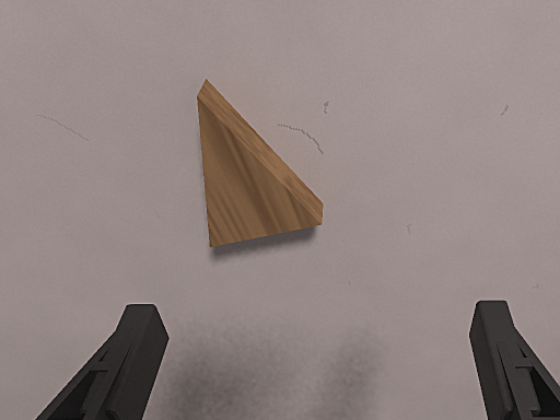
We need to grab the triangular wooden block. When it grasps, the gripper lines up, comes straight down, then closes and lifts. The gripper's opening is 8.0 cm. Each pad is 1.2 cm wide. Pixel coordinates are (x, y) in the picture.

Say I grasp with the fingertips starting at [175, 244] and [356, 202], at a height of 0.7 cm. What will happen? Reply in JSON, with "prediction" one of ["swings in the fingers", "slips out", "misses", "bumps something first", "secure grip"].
{"prediction": "secure grip"}
